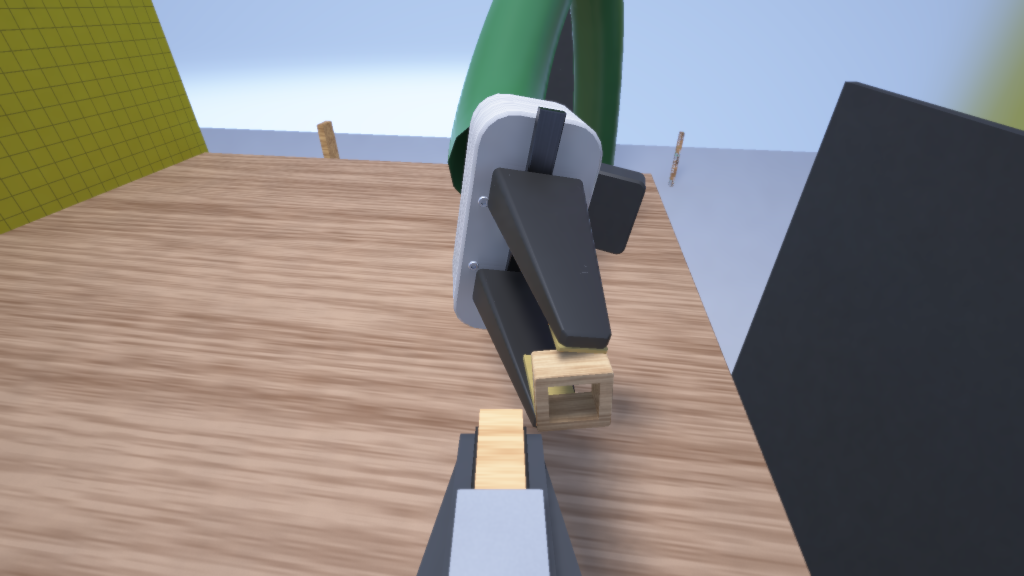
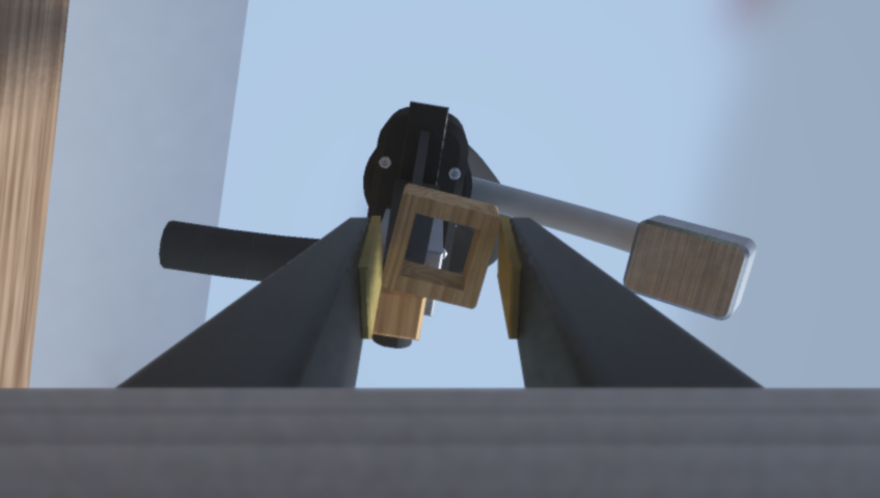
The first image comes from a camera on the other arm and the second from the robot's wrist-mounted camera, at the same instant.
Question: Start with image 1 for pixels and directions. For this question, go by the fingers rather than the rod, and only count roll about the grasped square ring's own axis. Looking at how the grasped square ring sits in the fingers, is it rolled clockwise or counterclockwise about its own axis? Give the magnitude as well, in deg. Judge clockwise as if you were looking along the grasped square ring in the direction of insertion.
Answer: Clockwise, 15 degrees
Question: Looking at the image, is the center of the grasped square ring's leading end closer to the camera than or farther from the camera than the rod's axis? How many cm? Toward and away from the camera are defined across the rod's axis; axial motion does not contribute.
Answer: Closer, 0.47 cm
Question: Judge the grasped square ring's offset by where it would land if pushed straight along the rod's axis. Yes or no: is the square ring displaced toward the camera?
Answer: Yes
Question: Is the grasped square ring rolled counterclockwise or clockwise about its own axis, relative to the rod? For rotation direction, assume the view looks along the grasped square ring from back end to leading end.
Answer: Clockwise
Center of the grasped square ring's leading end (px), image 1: [574, 403]
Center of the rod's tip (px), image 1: [501, 421]
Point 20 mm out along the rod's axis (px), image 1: [501, 373]
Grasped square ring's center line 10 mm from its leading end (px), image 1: [568, 379]
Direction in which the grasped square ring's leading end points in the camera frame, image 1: [0.04, 0.52, -0.86]
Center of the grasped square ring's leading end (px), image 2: [440, 238]
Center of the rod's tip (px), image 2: [398, 315]
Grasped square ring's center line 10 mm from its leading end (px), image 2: [440, 251]
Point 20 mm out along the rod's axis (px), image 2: [392, 349]
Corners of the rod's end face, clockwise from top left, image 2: [380, 292], [422, 299], [416, 338], [374, 332]
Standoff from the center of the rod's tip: 0.05 cm
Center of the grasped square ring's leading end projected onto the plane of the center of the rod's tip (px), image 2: [440, 238]
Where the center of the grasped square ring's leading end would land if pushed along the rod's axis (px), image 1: [574, 404]
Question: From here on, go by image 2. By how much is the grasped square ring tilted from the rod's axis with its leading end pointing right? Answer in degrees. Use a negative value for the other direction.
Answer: 0
